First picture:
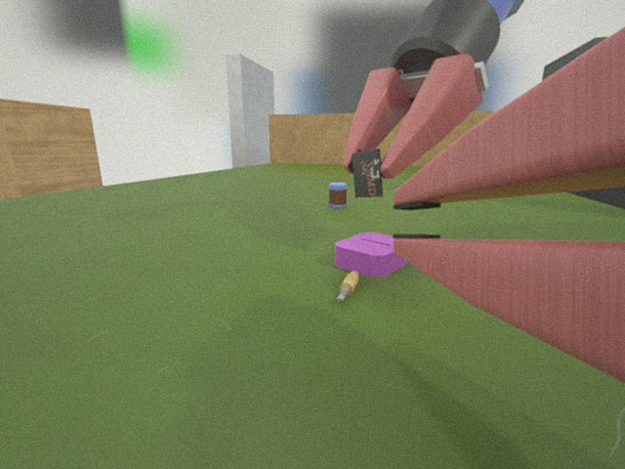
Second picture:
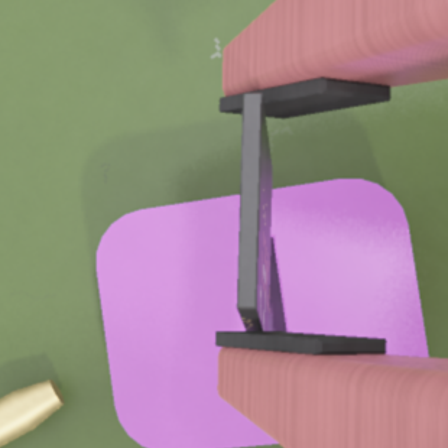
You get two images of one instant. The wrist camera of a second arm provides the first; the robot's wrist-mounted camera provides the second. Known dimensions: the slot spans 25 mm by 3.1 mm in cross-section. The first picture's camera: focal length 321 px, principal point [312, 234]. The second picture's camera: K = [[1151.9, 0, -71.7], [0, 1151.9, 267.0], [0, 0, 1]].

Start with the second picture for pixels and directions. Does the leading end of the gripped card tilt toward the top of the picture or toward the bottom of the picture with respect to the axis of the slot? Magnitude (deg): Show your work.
Leading end at [262, 257]
30 mm back along its center line: [250, 202]
If it were straight, that would be at [252, 244]
The difference has a component of 42.0 px toward the top of the picture
At about 9.12 px/mm, that's 42.0 / 9.12 = 4.6 mm
Its rear end leans asin(4.6 / 30) = 9° that way, so its leading end points toward the bottom of the picture
Answer: down, 9 degrees
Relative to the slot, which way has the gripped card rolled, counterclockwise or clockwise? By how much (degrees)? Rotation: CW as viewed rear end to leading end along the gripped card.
clockwise, 9 degrees
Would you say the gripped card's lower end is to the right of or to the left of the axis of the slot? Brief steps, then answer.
Leading end at [262, 257], slot at [274, 315]
Gap along the axis ≈ 31.5 mm
Pushed straight in, it lands at [269, 266]
Its miss has a component of 4.2 px left
Scale that way ≈ 6.54 px/mm
Offset = 4.2 / 6.54 = 0.6 mm
Answer: left
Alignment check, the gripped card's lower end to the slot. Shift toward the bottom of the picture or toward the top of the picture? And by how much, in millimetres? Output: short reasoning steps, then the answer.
Leading end at [262, 257], slot at [274, 315]
Gap along the axis ≈ 31.5 mm
Pushed straight in, it lands at [269, 266]
Its miss has a component of 48.8 px toward the top of the picture
Scale that way ≈ 6.27 px/mm
Offset = 48.8 / 6.27 = 7.8 mm
Answer: down, 7.8 mm
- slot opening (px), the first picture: [375, 241]
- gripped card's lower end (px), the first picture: [368, 197]
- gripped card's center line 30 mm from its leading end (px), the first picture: [365, 153]
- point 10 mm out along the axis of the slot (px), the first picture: [376, 228]
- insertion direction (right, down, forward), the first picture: [-0.01, 0.96, 0.27]
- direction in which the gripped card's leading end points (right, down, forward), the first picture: [0.10, 0.98, 0.16]
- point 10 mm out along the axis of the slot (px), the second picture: [272, 315]
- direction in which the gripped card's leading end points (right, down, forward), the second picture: [0.31, 0.19, 0.93]
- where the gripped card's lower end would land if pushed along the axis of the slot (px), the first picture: [366, 239]
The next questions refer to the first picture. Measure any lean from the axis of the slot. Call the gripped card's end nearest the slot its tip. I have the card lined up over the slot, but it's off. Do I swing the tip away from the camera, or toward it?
Away from the camera.
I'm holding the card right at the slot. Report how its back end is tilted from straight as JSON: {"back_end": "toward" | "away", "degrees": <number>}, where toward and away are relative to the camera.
{"back_end": "away", "degrees": 5}
